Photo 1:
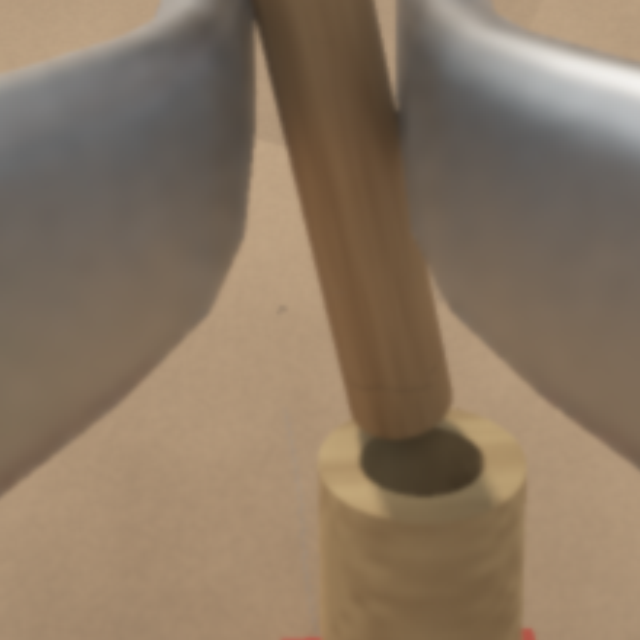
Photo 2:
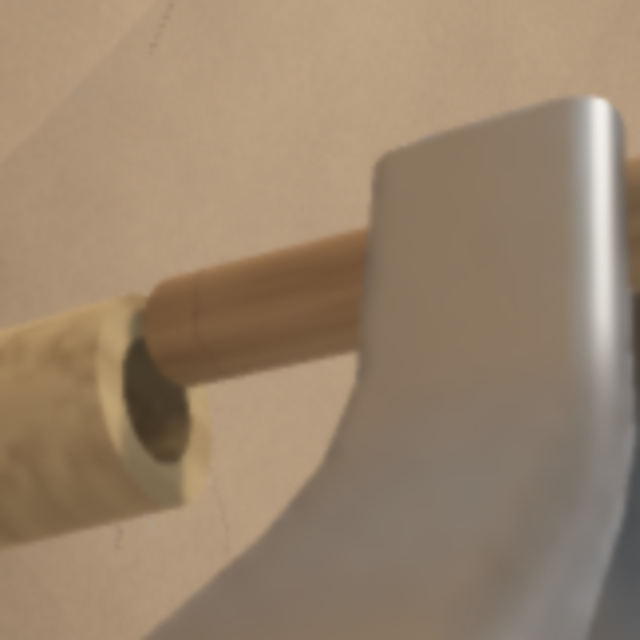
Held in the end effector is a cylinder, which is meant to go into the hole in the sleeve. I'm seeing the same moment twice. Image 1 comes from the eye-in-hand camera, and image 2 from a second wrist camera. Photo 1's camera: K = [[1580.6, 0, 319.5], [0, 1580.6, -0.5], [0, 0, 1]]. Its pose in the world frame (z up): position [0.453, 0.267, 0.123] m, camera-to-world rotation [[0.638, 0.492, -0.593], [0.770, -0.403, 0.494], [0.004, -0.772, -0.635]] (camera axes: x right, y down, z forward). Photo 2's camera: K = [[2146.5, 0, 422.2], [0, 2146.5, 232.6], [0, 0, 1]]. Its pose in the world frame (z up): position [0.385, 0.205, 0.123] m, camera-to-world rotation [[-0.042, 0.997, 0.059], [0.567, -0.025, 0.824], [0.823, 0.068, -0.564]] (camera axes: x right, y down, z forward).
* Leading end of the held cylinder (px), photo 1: (401, 400)
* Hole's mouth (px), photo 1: (421, 460)
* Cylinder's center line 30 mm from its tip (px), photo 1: (325, 60)
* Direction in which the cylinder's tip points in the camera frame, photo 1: [0.19, 0.86, 0.47]
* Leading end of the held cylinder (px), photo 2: (183, 331)
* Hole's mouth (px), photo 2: (157, 400)
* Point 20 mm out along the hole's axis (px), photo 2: (420, 331)
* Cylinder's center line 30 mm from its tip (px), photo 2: (538, 247)
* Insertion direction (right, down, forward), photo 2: [-0.90, 0.25, 0.35]
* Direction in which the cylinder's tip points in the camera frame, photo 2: [-0.79, 0.20, 0.58]
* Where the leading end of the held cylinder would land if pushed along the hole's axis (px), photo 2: (155, 339)
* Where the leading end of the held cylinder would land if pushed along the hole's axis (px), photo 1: (401, 427)

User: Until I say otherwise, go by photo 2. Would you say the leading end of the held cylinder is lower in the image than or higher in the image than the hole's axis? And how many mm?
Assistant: Higher, 4.1 mm

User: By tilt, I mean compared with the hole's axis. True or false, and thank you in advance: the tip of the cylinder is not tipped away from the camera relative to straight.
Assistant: False

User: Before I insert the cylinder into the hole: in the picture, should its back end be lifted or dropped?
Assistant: Lifted

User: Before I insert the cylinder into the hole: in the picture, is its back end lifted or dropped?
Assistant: Dropped

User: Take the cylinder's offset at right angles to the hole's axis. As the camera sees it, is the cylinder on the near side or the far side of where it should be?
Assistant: the far side

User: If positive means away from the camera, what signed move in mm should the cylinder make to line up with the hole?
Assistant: -2.1 mm

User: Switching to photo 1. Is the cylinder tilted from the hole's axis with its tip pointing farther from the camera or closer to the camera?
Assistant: Farther

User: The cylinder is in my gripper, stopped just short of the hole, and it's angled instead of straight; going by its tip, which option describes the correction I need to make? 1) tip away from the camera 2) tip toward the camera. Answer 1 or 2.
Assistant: 2
